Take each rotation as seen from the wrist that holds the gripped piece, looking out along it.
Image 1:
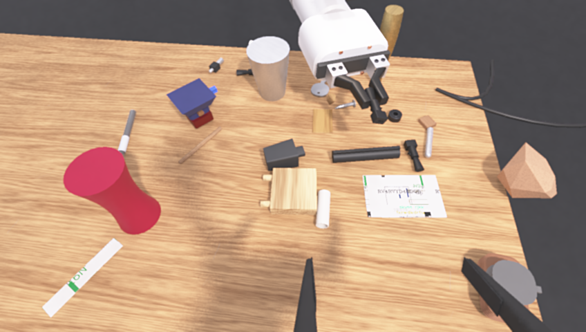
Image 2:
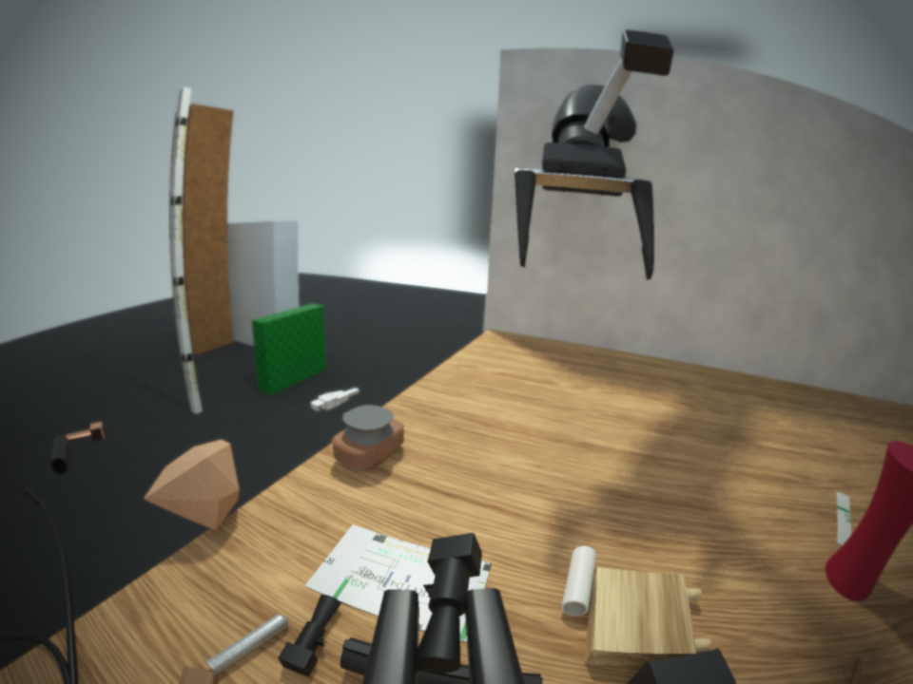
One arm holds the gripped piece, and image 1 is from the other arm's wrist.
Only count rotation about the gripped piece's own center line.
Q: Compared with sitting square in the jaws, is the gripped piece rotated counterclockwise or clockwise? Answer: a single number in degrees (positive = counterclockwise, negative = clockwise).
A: 19.0
